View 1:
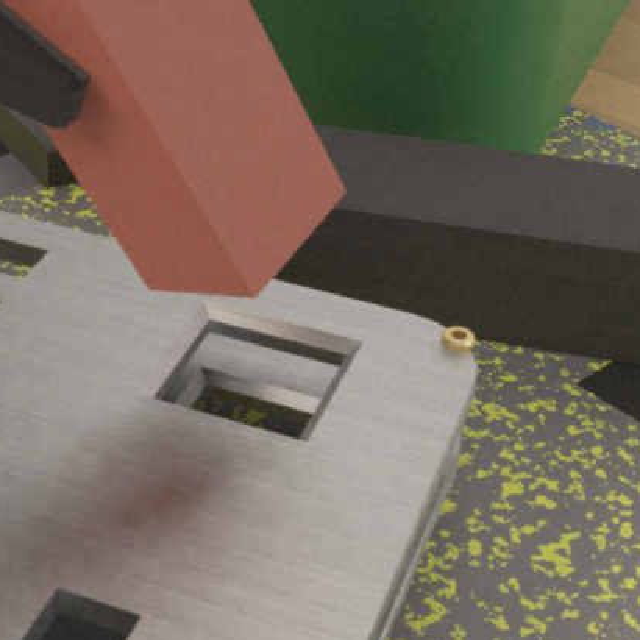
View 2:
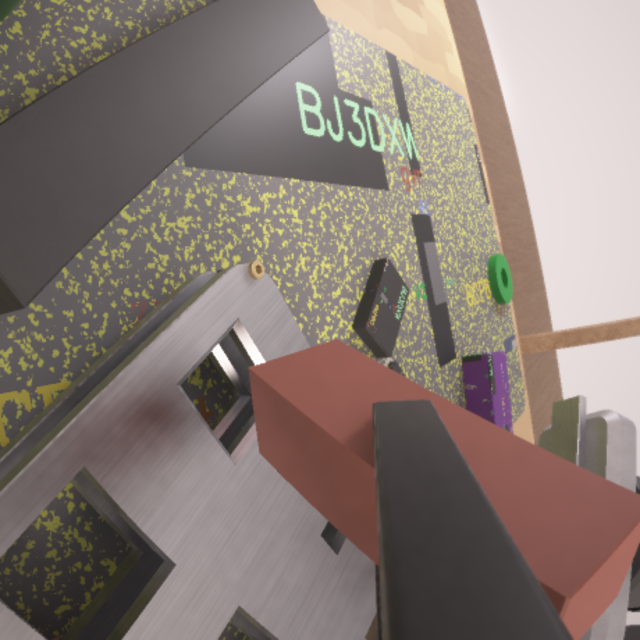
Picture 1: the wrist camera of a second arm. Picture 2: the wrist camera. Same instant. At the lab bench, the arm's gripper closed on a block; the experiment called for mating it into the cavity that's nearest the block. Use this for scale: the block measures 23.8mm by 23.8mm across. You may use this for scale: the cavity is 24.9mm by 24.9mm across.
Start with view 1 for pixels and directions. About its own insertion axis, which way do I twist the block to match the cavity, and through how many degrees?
Counterclockwise, through 19 degrees.
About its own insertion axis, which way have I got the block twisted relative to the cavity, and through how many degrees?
Clockwise, through 19 degrees.
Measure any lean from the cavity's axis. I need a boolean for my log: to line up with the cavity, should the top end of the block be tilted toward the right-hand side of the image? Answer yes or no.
yes
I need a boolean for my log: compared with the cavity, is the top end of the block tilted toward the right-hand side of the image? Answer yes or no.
no
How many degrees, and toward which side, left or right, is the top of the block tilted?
30 degrees, left
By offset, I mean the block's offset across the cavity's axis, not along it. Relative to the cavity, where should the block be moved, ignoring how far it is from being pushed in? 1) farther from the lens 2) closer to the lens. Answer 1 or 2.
2
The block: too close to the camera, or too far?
Too far
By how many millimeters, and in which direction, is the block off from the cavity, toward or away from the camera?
0.6 mm away from the camera
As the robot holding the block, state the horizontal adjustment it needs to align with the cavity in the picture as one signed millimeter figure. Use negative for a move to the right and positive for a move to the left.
-2.2 mm
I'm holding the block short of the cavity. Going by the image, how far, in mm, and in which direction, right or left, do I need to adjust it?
2.2 mm, right
